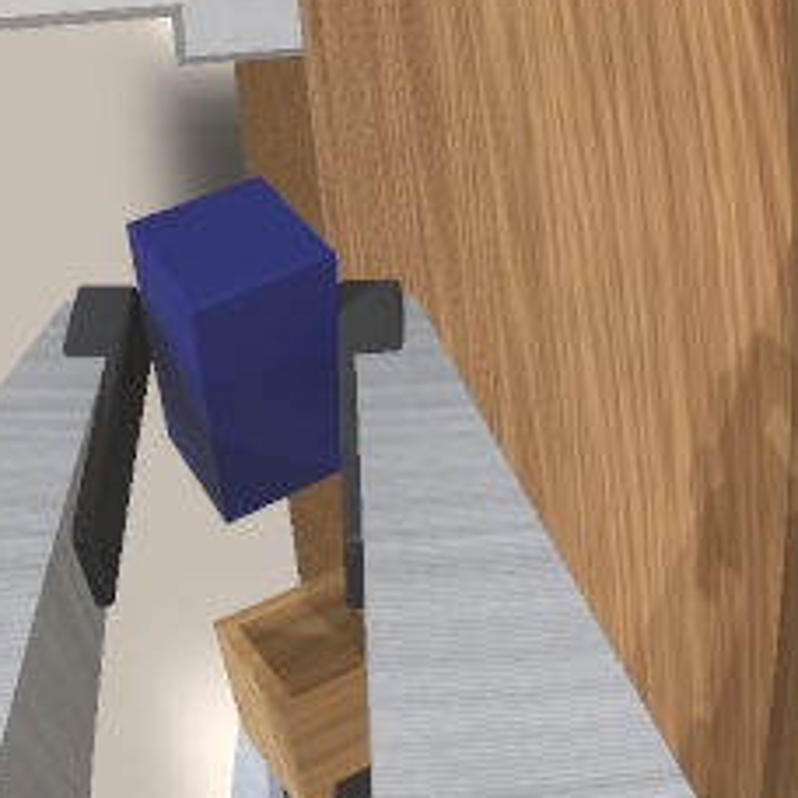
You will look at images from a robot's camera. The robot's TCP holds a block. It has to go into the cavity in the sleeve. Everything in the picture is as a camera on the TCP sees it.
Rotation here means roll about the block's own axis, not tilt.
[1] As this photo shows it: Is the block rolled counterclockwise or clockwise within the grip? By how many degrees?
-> Counterclockwise, 31°
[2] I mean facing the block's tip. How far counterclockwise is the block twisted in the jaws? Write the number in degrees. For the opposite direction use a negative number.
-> -31
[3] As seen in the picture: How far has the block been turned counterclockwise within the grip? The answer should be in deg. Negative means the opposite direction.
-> 31
